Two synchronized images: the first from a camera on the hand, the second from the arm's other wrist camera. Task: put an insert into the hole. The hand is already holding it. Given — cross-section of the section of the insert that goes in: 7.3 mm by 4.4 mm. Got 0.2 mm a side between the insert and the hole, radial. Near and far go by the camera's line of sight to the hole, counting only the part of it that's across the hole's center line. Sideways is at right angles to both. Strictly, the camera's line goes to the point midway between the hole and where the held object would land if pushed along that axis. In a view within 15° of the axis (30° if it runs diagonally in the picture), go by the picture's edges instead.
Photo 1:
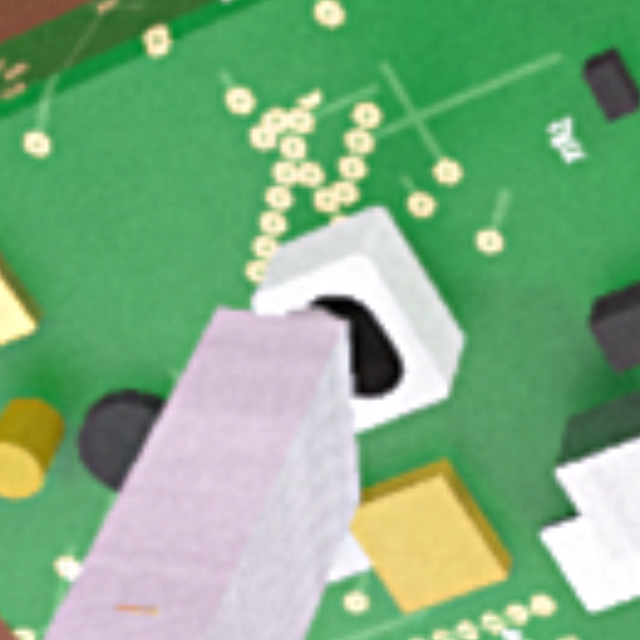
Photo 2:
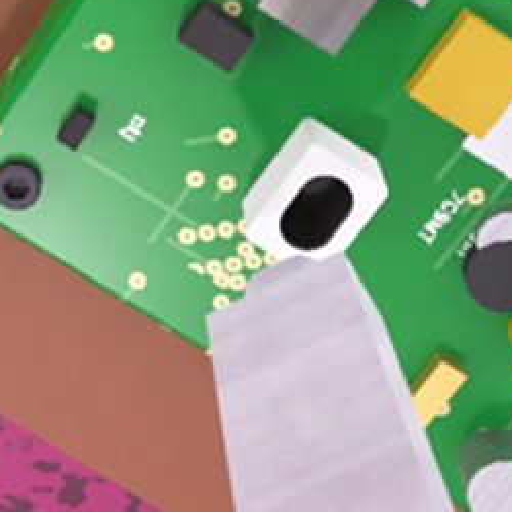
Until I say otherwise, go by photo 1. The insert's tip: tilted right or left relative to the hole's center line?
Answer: right

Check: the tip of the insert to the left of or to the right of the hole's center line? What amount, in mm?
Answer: 2.0 mm left

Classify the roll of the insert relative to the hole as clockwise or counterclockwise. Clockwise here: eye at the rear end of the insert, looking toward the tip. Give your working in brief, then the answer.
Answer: Across its tip, its midline runs from (277, 351) to (350, 358)
Matched to the hole, that would run from (283, 366) to (344, 343)
So it's rolled about 28° clockwise
Final answer: clockwise

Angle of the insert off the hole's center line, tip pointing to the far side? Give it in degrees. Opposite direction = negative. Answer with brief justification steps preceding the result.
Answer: If it were straight, the insert would be seen about 34° from end-on
It's seen about 37° from end-on
Its rear end leans 37 - 34 = 3° to the far side, so its tip points to the near side
Final answer: -3

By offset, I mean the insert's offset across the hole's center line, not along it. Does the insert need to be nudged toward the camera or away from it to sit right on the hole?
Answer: Away from it

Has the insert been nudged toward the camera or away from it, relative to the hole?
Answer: Toward it
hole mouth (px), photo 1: (351, 347)
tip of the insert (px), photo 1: (313, 355)
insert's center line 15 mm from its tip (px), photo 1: (245, 504)
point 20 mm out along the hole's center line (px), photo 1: (285, 529)
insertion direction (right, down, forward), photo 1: [0.06, -0.60, 0.80]
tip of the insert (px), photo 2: (284, 282)
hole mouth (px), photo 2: (316, 213)
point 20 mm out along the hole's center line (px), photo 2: (344, 333)
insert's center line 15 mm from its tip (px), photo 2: (313, 389)
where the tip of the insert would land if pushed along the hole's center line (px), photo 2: (277, 237)
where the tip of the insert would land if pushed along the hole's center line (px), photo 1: (339, 287)
